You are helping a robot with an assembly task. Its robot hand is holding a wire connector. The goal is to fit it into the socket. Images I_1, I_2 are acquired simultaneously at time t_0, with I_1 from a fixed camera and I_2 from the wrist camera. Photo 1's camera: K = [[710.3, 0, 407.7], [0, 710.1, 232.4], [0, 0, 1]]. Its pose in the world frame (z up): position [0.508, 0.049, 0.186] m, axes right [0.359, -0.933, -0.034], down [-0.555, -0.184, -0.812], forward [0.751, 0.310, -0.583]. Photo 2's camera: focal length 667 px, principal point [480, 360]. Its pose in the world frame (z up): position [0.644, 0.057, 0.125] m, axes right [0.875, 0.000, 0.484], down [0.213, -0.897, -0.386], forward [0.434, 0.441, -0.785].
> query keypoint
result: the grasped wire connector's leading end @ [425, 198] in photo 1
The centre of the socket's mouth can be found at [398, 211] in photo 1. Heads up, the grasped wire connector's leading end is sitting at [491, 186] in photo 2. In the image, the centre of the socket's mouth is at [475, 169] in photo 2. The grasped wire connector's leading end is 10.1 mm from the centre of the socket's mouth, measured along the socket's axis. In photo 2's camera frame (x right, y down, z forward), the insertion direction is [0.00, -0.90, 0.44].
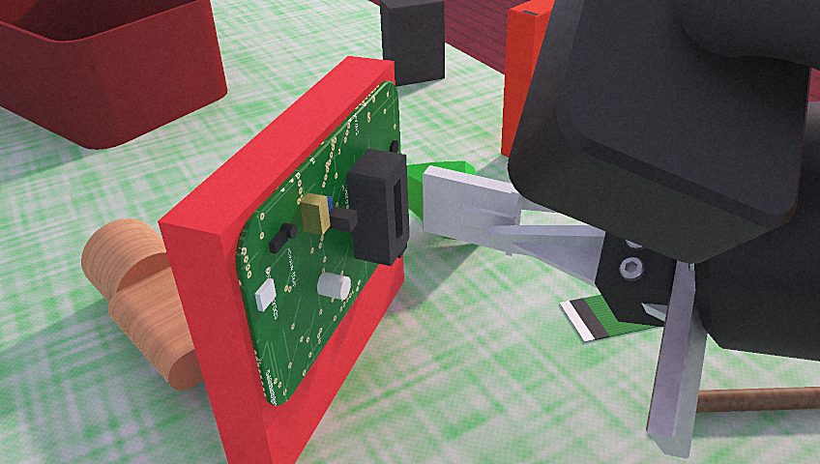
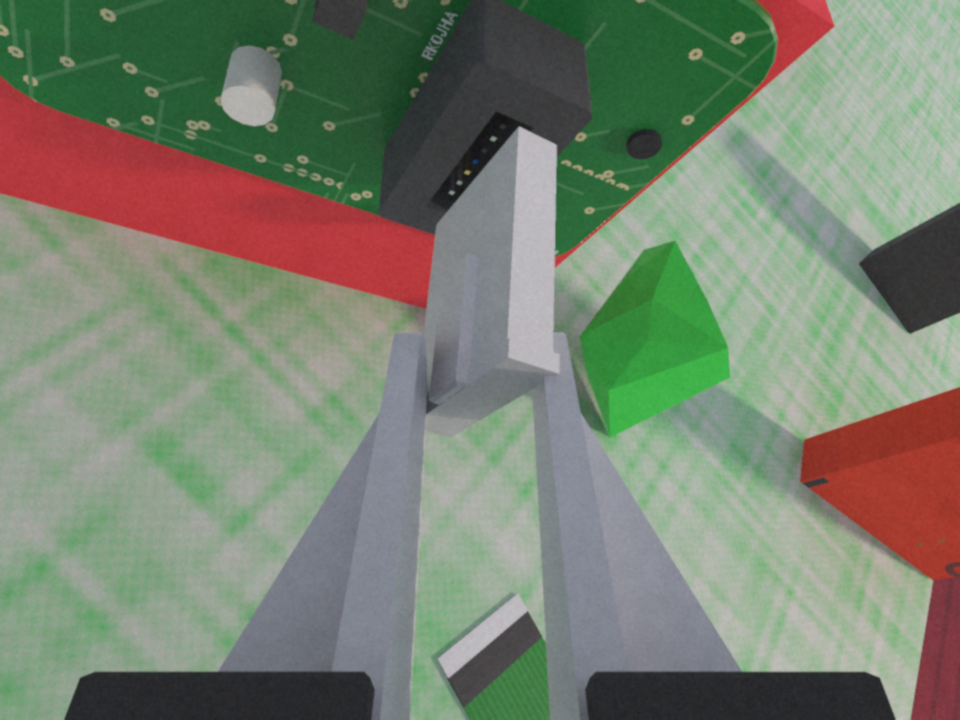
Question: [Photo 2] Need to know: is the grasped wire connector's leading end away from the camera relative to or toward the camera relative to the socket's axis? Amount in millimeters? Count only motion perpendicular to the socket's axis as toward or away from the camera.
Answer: toward, 8.2 mm
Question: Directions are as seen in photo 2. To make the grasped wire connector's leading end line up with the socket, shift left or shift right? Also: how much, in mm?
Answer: left, 2.1 mm
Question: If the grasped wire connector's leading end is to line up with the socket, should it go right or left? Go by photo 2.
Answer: left
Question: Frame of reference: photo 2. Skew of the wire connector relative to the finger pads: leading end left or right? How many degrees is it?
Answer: right, 3.7°
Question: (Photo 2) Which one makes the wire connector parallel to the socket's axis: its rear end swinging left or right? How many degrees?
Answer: right, 3.7°
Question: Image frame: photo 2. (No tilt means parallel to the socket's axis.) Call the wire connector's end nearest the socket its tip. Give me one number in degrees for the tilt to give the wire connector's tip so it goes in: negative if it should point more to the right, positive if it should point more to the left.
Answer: +3.7°
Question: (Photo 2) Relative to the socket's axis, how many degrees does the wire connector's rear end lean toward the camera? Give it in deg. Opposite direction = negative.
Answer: +0.3
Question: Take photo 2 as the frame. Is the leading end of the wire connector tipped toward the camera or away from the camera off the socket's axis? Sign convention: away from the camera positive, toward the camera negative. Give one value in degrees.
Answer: +0.3
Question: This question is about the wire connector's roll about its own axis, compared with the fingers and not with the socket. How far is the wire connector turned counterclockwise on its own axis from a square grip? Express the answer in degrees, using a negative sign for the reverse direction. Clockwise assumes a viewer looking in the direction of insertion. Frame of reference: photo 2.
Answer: -29.4
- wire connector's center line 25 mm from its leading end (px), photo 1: [505, 217]
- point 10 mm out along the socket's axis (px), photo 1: [428, 216]
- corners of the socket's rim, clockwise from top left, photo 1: [400, 177], [402, 233], [396, 243], [393, 187]
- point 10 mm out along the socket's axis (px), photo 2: [475, 227]
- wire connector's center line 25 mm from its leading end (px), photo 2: [477, 369]
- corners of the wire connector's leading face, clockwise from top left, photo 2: [518, 124], [556, 143], [469, 235], [436, 222]
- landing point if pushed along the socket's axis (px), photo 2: [490, 125]
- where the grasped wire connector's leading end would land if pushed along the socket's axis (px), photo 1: [394, 192]
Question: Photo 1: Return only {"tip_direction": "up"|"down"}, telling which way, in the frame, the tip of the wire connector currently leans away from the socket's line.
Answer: {"tip_direction": "up"}
